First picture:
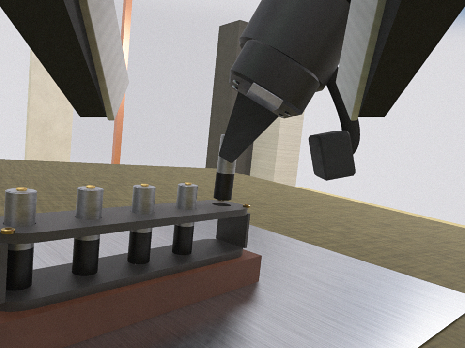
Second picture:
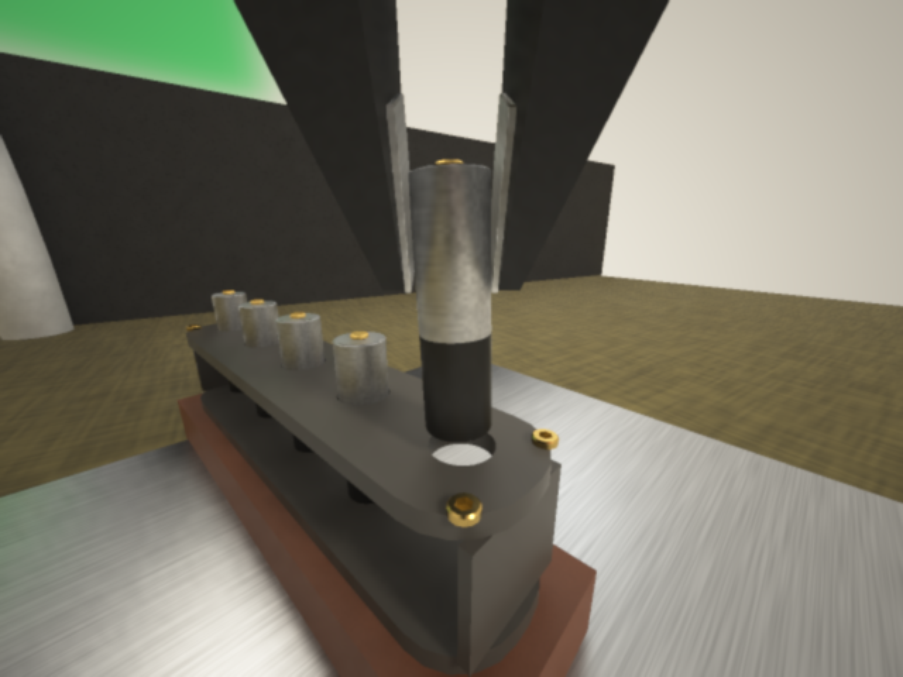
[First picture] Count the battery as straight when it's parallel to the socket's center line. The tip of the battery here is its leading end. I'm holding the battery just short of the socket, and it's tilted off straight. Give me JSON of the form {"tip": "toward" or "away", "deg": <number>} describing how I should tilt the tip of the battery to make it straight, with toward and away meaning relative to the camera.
{"tip": "toward", "deg": 2}
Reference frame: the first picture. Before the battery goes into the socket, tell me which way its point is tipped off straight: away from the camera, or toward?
Away
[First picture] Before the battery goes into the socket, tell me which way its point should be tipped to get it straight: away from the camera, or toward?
Toward
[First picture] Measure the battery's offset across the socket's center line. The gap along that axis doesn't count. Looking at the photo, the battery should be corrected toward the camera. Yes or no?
No
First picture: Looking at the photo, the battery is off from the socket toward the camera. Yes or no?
Yes
